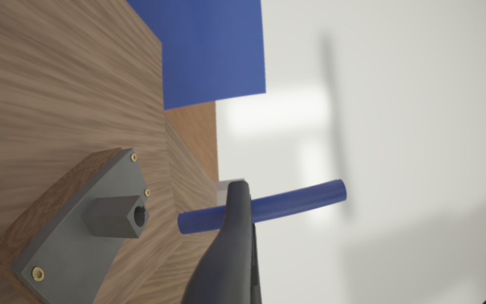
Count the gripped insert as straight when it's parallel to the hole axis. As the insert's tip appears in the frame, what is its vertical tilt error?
Tip tilted down

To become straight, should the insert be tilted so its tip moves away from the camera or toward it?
It should be tilted so its tip moves toward the camera.

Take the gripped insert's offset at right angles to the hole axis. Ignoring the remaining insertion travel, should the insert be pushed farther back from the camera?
Yes.

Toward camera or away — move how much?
2 mm away from the camera.

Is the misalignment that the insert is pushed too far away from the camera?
No

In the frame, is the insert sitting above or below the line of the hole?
Below

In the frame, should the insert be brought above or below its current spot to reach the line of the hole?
Above

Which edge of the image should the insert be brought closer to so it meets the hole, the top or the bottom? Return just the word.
top
